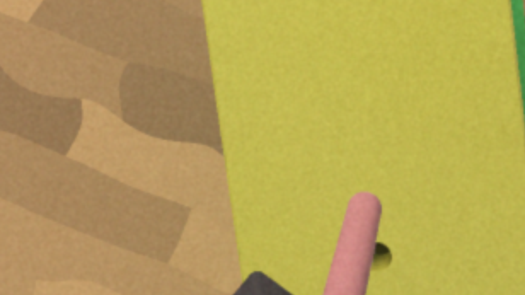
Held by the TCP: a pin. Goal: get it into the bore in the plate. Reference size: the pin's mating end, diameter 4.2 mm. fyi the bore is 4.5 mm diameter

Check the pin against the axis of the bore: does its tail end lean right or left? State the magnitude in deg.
0°

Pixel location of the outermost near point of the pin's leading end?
(368, 192)

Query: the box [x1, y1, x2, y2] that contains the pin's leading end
[347, 191, 382, 225]

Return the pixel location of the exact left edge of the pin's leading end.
(347, 204)

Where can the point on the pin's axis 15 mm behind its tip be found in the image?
(355, 248)

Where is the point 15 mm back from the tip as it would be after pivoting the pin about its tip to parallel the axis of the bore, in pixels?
(355, 248)

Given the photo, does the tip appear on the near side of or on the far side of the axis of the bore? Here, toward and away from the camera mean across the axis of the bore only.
near side

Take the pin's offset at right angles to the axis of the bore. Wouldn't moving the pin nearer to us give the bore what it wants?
No

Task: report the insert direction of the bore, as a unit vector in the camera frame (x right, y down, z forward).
[0.14, -0.14, 0.98]

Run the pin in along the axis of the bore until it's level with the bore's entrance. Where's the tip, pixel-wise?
(378, 149)

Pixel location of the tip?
(364, 208)

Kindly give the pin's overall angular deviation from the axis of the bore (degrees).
0
